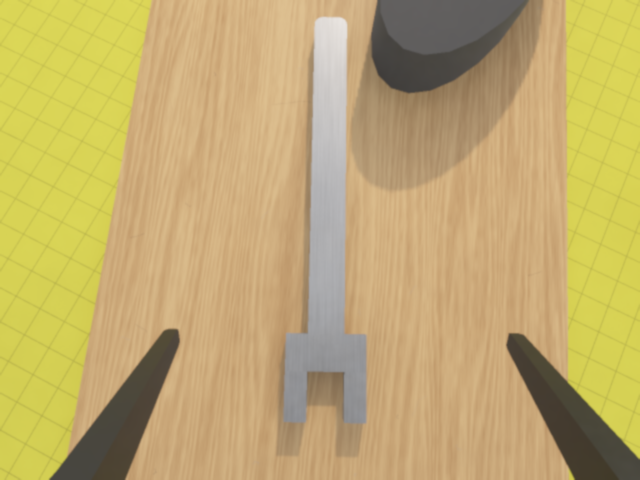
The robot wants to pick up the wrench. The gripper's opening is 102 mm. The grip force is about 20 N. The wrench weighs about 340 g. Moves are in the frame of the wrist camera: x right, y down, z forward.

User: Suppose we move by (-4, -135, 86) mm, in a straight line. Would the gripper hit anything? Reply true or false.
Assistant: true
